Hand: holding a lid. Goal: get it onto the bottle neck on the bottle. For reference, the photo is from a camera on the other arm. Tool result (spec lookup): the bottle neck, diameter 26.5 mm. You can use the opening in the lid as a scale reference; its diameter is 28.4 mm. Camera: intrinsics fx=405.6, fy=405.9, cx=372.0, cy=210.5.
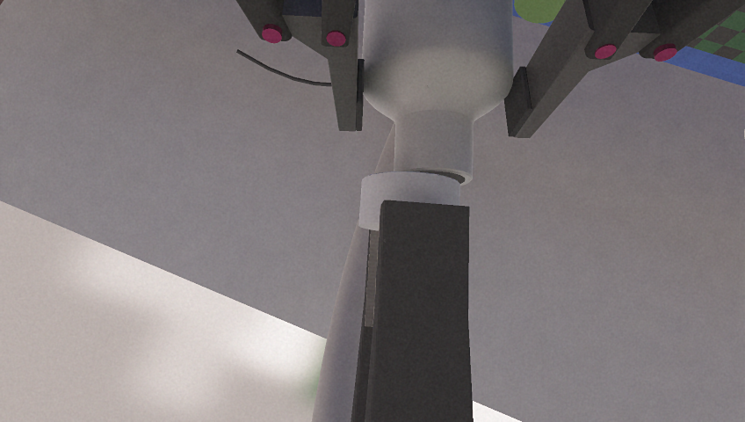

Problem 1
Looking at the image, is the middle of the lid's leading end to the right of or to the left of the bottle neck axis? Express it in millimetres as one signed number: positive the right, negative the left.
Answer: -7.4
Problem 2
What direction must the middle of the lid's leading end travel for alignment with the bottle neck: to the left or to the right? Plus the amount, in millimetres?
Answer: right, 7.4 mm
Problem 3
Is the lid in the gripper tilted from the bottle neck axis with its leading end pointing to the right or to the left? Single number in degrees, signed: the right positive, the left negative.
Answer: 1
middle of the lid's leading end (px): (410, 183)
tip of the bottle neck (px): (432, 179)
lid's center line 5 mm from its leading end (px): (409, 197)
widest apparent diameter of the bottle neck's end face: 76 px
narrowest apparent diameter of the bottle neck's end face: 19 px
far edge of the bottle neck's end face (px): (431, 188)
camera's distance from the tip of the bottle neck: 13.9 cm
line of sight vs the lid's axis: 77 degrees
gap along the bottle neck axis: 1.6 mm
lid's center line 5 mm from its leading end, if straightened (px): (410, 197)
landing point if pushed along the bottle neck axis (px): (410, 178)
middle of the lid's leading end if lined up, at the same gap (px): (432, 184)
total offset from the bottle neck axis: 7.4 mm
